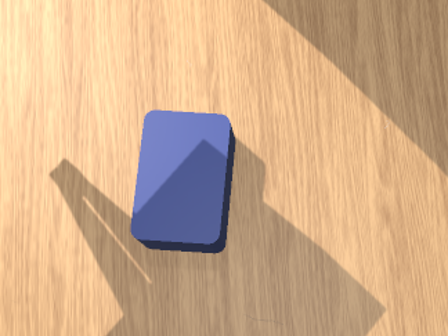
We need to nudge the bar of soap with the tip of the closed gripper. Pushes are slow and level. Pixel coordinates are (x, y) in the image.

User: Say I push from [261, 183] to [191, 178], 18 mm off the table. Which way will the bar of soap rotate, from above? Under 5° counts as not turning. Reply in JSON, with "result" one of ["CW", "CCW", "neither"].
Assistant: {"result": "neither"}

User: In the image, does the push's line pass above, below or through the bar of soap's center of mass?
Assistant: Through it

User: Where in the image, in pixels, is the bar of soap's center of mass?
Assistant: [185, 182]

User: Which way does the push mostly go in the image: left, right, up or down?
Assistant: left
